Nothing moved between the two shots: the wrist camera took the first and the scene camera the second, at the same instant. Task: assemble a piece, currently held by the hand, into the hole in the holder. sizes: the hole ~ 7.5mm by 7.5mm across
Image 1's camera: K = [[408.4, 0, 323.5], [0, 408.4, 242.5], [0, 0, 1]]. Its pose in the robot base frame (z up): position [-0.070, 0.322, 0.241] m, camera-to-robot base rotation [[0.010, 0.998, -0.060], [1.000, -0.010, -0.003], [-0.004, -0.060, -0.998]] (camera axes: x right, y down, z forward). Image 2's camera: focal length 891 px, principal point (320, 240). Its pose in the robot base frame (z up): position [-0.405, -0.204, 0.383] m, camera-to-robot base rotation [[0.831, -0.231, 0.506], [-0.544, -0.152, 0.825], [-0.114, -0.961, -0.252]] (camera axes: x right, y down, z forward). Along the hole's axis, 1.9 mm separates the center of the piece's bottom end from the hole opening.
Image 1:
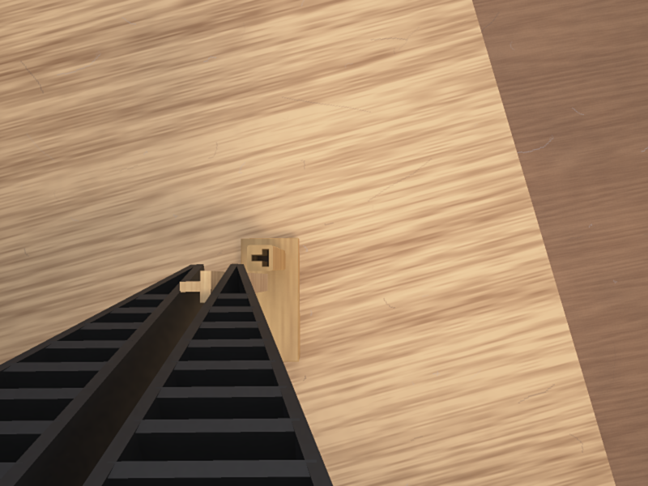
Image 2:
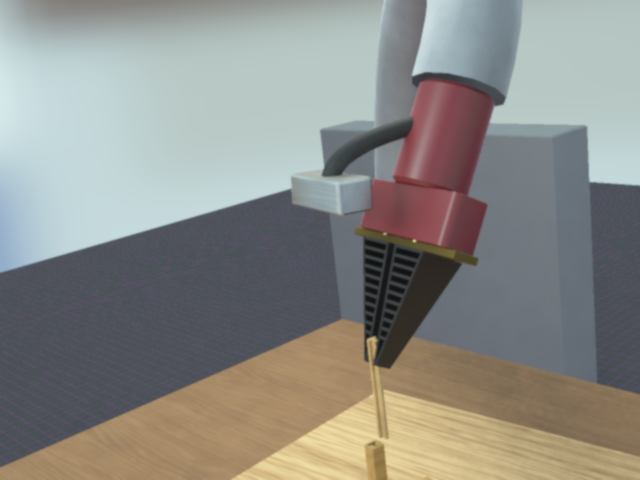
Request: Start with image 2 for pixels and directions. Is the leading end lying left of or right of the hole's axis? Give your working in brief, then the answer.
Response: Leading end at (384, 437), hole at (374, 444)
Gap along the axis ≈ 1.9 mm
Pushed straight in, it lands at (385, 439)
Its miss has a component of 11.4 px right
Scale that way ≈ 1.35 px/mm
Offset = 11.4 / 1.35 = 8.4 mm
So: Right

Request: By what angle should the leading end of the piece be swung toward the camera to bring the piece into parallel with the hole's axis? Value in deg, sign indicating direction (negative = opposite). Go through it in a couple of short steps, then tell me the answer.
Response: If it were straight, the piece would be seen about 63° from end-on
It's seen about 61° from end-on
Its back end leans 63 - 61 = 2° toward the camera, so its leading end points away from the camera
So: +2

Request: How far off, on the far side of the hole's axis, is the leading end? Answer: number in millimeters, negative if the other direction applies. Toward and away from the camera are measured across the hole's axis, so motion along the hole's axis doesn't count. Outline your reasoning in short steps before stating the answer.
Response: Leading end at (384, 437), hole at (374, 444)
Gap along the axis ≈ 1.9 mm
Pushed straight in, it lands at (385, 439)
Its miss has a component of 3.7 px away from the camera
Scale that way ≈ 0.64 px/mm
Offset = 3.7 / 0.64 = 5.8 mm
So: +5.8

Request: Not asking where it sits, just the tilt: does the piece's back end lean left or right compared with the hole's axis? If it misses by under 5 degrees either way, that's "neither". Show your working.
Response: Leading end at (384, 437)
50 mm back along its center line: (377, 376)
If it were straight, that would be at (378, 375)
The difference has a component of 0.6 px left
At about 1.37 px/mm, that's 0.6 / 1.37 = 0.4 mm
Its back end leans asin(0.4 / 50) = 0° that way
So: neither

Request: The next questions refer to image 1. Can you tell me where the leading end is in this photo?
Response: (259, 282)

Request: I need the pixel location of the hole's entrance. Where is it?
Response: (260, 257)

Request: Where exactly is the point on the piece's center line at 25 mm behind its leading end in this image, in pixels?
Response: (246, 283)

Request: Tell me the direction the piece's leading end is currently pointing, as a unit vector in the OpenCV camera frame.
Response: [0.02, 0.08, 1.00]

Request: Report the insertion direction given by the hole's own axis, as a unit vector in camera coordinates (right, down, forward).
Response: [0.00, 0.06, 1.00]

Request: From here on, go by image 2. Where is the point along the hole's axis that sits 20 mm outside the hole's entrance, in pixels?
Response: (371, 419)

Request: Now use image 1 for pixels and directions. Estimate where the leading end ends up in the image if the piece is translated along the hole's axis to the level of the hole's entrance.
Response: (260, 282)

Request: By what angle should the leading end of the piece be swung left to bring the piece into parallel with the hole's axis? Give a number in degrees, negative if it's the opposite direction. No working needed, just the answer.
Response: +1

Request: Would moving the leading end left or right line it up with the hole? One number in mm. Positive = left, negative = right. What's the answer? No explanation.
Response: +0.1
